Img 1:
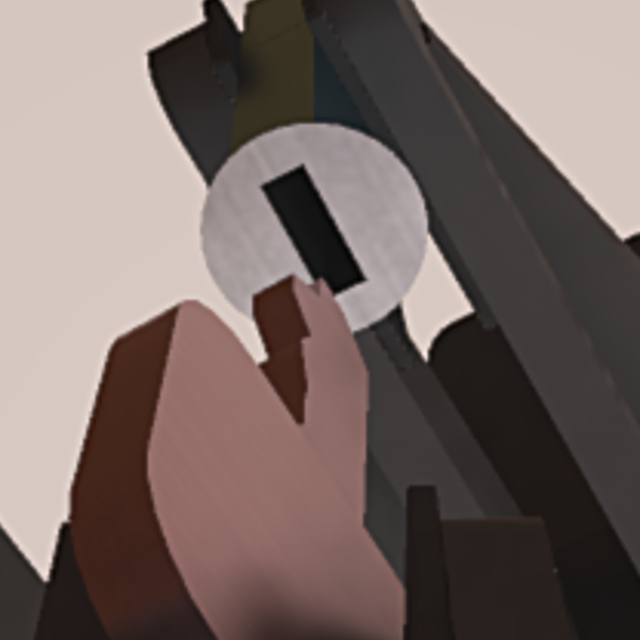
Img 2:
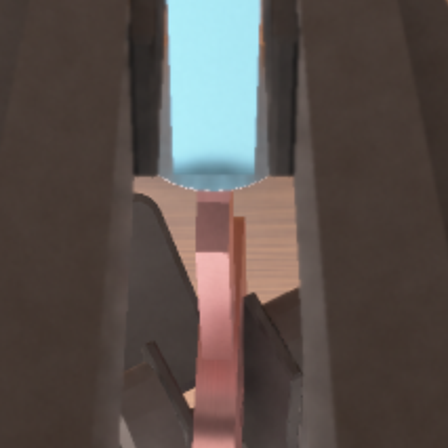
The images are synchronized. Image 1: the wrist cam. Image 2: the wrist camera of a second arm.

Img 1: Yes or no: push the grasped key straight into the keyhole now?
No. Twist the grasped key 3.1 degrees clockwise, as seen from its rear end. Then guide it straight in.
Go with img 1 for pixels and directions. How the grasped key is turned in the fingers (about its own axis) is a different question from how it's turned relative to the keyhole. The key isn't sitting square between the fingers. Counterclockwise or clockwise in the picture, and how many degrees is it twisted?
Counterclockwise, 30.7°
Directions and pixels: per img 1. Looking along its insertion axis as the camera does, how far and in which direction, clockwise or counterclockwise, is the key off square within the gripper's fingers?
It's 30.7° counterclockwise off square in the fingers.
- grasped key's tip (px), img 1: x=312, y=305
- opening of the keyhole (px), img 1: x=314, y=233
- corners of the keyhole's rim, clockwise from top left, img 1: x=259, y=185, x=303, y=163, x=367, y=279, x=324, y=301
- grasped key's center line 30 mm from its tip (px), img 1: x=291, y=555
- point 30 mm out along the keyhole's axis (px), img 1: x=313, y=451
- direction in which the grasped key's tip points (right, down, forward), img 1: [0.02, -0.50, 0.87]
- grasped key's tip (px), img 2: x=213, y=188
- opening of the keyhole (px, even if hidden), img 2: x=213, y=109
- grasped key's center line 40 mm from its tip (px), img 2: x=223, y=390
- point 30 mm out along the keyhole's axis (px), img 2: x=213, y=297
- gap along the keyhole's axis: 11.6 mm
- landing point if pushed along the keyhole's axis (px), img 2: x=213, y=107
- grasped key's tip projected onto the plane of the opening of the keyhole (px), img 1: x=313, y=231
